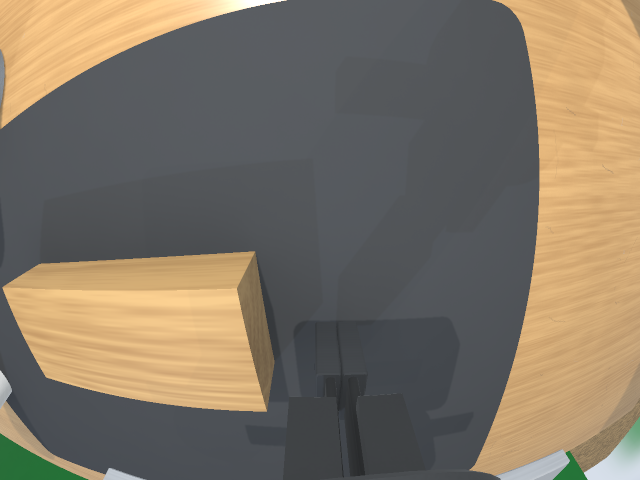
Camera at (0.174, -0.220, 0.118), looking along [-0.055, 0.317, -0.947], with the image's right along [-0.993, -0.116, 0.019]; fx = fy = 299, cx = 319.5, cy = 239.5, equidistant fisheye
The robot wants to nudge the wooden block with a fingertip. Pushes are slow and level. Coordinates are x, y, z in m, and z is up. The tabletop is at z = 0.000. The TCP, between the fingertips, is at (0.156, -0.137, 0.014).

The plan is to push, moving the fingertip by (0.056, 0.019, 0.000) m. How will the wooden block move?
It slides, and turns clockwise by about 10° (seen from above).
